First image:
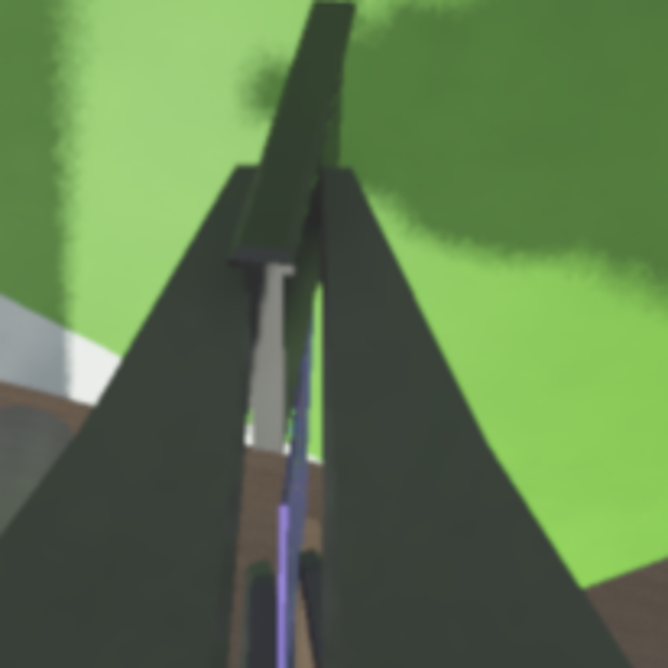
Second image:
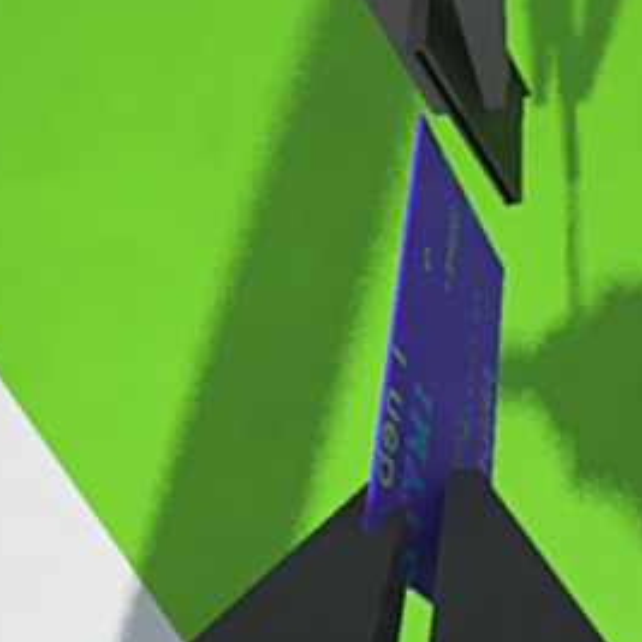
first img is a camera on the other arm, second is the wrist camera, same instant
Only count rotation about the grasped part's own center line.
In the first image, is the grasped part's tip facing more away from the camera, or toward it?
toward

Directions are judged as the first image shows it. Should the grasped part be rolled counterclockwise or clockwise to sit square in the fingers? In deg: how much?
counterclockwise, 19°

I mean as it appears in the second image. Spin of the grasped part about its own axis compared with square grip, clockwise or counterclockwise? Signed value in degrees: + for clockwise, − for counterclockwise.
-19

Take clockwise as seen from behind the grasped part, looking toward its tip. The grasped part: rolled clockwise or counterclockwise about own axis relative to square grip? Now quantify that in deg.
counterclockwise, 19°

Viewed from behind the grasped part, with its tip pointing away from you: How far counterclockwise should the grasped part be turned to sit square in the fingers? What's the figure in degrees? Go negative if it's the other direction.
-19
